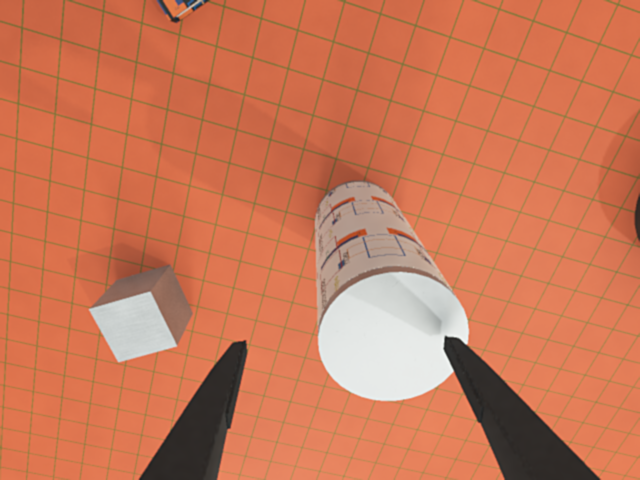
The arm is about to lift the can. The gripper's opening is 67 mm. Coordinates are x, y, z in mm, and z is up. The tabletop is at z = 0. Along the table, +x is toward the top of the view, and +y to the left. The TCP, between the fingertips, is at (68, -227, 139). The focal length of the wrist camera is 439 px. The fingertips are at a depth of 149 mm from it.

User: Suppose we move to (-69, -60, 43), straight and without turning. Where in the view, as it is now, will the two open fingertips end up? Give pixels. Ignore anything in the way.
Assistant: (20, 443) and (124, 440)

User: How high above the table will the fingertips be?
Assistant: 43 mm

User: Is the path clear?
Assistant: No.

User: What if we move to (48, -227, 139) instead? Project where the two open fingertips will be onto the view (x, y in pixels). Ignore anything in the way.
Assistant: (250, 395) and (437, 391)

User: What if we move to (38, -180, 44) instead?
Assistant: (188, 295) and (307, 293)
